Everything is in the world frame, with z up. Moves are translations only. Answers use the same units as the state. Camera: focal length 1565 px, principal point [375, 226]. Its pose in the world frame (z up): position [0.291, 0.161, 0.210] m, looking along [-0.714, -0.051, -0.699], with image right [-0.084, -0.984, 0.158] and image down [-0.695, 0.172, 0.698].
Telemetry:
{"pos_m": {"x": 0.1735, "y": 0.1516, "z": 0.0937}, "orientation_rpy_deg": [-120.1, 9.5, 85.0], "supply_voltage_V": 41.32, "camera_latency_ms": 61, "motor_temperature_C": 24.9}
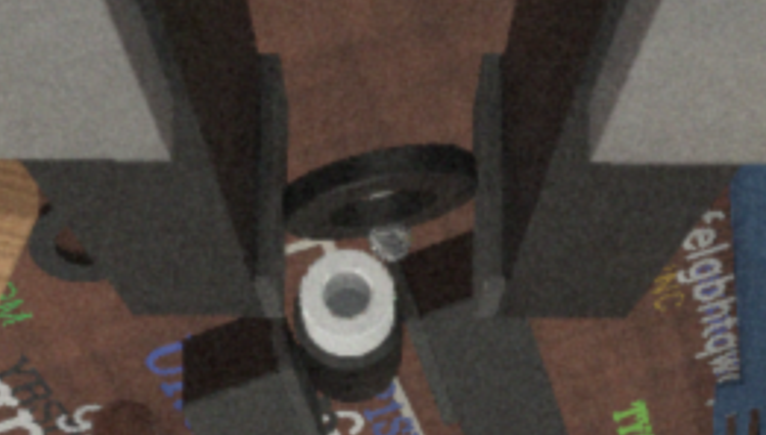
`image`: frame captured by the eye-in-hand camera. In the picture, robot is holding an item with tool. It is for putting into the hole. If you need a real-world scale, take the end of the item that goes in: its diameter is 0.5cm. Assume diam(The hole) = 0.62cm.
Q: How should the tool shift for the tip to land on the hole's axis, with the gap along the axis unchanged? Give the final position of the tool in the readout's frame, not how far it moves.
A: {"x": 0.1740, "y": 0.1569, "z": 0.0927}
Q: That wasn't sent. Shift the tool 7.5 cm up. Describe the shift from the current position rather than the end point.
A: {"x": 0.0000, "y": 0.0000, "z": 0.0750}
